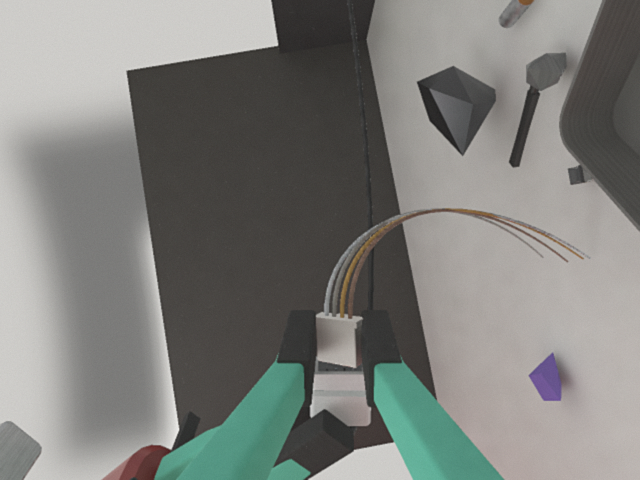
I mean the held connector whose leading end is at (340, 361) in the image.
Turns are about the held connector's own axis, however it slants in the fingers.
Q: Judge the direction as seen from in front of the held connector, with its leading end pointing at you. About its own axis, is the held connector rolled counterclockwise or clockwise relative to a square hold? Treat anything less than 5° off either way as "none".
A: counterclockwise
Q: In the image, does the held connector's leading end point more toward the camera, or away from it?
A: away
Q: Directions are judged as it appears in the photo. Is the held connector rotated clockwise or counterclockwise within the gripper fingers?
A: clockwise
